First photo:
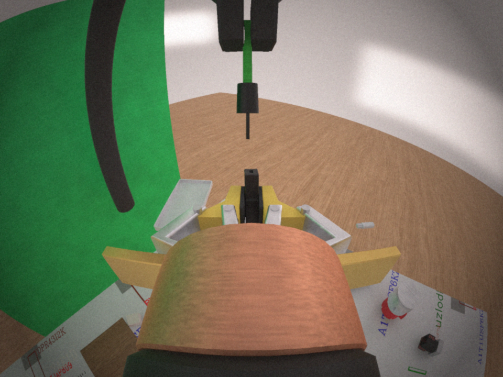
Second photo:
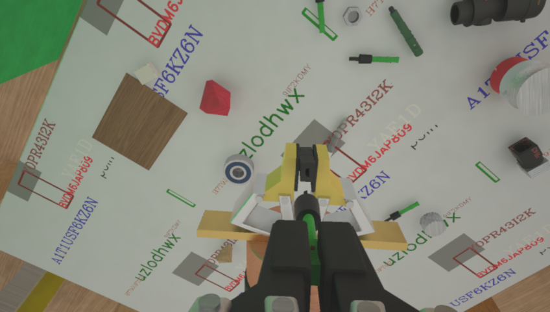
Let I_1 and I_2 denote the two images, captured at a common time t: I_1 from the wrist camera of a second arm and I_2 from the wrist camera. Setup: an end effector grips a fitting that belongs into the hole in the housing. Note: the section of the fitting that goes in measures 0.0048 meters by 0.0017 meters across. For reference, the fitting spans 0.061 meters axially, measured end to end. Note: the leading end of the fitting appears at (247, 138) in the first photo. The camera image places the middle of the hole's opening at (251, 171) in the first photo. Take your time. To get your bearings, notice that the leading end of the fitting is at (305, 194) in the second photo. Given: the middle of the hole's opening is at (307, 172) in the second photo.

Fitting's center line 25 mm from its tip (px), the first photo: (247, 88)
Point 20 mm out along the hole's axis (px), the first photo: (250, 135)
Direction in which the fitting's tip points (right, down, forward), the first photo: [0.00, 0.93, 0.38]
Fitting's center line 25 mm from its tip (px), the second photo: (308, 218)
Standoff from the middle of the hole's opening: 18.7 mm
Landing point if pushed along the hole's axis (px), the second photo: (303, 180)
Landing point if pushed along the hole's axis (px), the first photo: (248, 174)
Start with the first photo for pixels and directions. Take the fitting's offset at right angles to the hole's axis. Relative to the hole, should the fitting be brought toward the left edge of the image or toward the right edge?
It should be brought toward the right edge.
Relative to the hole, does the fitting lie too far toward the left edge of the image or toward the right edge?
It lies too far toward the left edge.
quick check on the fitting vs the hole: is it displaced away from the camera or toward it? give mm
toward the camera, 4.5 mm
